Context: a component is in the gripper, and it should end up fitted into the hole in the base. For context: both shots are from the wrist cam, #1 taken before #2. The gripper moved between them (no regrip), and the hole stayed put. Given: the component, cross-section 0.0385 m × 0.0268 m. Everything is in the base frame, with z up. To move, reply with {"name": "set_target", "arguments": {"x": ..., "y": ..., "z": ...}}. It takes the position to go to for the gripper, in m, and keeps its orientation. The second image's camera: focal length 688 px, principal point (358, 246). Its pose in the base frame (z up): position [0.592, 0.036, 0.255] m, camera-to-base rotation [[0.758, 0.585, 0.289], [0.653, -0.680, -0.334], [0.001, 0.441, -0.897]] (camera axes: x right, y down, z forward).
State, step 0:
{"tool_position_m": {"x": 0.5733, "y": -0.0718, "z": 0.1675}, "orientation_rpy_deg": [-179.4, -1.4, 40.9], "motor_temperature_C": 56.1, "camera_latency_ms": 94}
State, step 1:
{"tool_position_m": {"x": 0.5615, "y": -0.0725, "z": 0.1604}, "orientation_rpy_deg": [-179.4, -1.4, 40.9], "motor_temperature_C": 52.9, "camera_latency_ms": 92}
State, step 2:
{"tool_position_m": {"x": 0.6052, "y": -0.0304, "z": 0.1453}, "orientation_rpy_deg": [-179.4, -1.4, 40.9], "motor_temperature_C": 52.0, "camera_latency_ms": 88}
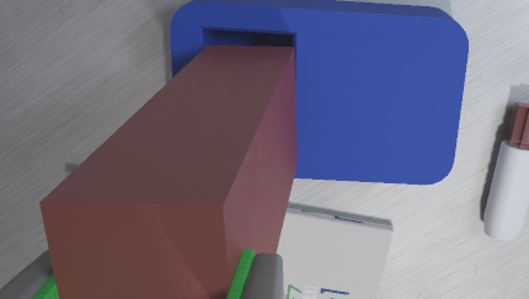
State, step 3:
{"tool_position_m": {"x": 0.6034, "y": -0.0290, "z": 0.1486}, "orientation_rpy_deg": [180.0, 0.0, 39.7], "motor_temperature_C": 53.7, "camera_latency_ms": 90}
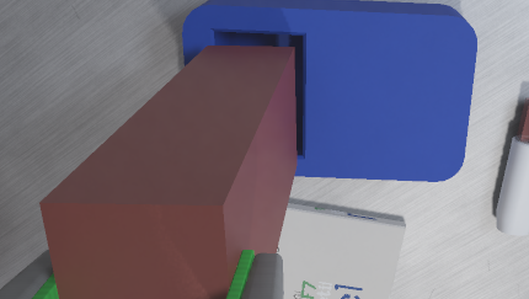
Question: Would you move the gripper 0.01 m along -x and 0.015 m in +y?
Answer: {"name": "set_target", "arguments": {"x": 0.5934, "y": -0.0140, "z": 0.1486}}
